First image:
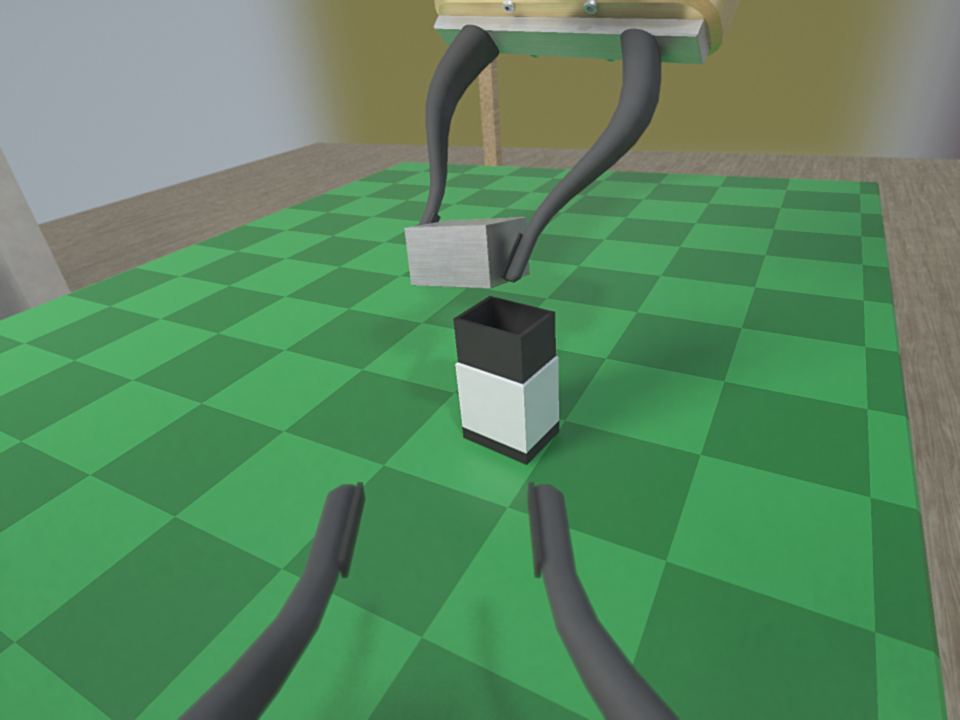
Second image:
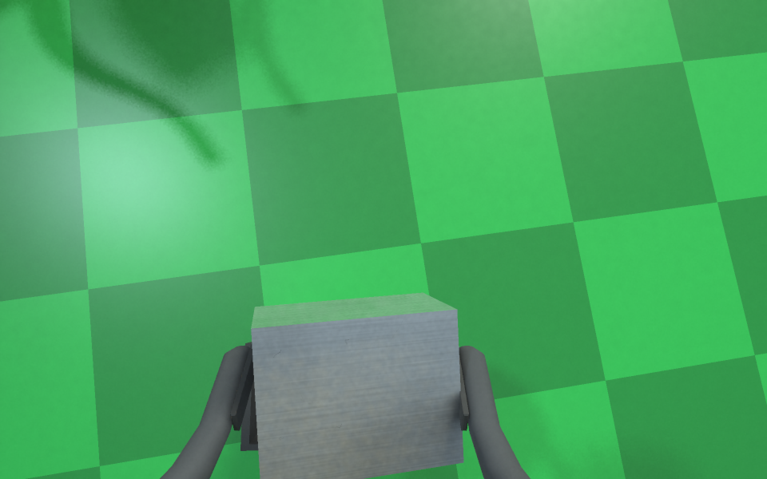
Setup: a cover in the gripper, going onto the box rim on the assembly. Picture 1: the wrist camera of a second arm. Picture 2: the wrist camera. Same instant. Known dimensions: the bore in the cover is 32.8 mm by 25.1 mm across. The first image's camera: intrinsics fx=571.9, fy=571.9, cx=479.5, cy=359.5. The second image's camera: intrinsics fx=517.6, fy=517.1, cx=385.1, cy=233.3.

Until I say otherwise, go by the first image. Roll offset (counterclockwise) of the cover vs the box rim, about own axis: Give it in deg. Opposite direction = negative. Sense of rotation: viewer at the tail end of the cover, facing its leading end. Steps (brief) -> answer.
Across its leading end, its midline runs from (434, 279) to (511, 281)
Matched to the box rim, that would run from (436, 278) to (509, 282)
So it's rolled about 5° counterclockwise
Answer: +5
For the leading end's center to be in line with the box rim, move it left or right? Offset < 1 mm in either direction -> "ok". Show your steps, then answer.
Leading end at (470, 280), box rim at (504, 315)
Gap along the axis ≈ 16.6 mm
Pushed straight on, it lands at (474, 319)
Its miss has a component of 29.8 px left
Scale that way ≈ 2.55 px/mm
Offset = 29.8 / 2.55 = 11.7 mm
Answer: Right
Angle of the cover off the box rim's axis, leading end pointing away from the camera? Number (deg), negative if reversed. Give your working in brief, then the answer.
Leading end at (470, 280)
20 mm back along its center line: (466, 226)
If it were straight, that would be at (466, 228)
The difference has a component of 4.0 px farther from the camera
At about 0.86 px/mm, that's 4.0 / 0.86 = 4.7 mm
Its tail end leans asin(4.7 / 20) = 14° that way, so its leading end points closer to the camera
Answer: -14
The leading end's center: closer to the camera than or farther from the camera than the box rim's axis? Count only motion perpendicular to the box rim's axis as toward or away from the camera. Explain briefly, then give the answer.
Leading end at (470, 280), box rim at (504, 315)
Gap along the axis ≈ 16.6 mm
Pushed straight on, it lands at (474, 319)
Its miss has a component of 2.2 px closer to the camera
Scale that way ≈ 1.14 px/mm
Offset = 2.2 / 1.14 = 1.9 mm
Answer: Closer
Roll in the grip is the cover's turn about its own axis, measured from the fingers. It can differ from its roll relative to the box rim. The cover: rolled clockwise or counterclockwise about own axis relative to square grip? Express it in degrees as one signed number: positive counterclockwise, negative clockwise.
+3
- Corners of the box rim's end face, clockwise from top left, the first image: (452, 318), (489, 295), (555, 311), (520, 337)
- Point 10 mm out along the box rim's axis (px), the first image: (502, 291)
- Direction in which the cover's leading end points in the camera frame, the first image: [0.08, 0.95, 0.30]
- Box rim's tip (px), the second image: (311, 395)
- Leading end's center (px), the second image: (345, 364)
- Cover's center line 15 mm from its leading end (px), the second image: (356, 387)
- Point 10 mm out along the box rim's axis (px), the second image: (308, 402)
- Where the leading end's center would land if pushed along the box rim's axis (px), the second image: (345, 357)
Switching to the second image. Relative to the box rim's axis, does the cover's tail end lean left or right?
Right
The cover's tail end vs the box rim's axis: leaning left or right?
Right
